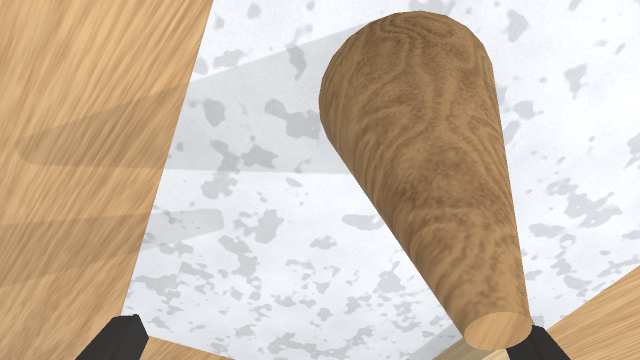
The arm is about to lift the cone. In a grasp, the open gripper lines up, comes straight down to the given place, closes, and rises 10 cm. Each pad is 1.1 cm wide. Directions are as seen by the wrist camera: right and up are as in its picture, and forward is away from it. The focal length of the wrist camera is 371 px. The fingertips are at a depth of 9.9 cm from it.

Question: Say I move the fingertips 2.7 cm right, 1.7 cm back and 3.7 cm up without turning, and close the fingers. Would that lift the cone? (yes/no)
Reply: yes

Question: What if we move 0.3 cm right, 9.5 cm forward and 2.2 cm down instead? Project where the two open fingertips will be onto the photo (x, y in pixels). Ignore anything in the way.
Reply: (236, 297) and (422, 301)
